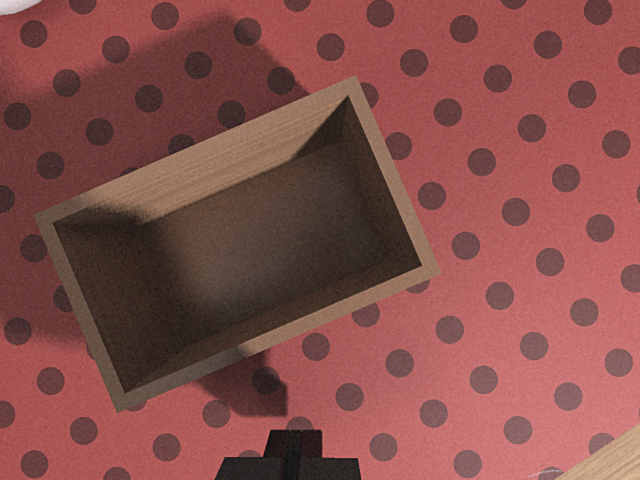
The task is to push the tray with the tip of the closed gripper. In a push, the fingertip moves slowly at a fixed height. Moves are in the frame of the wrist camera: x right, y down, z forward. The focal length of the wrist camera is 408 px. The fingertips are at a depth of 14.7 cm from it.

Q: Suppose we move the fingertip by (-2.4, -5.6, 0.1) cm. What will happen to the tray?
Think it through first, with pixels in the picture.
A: The push goes from (296, 446) to (230, 291).
In the picture, it goes mostly up.
The center of mass is at (255, 243).
The push's line passes left of the center of mass.
Pushing up, left of the center of mass, turns it clockwise.
Answer: It slides, and turns clockwise by about 25° (seen from above).
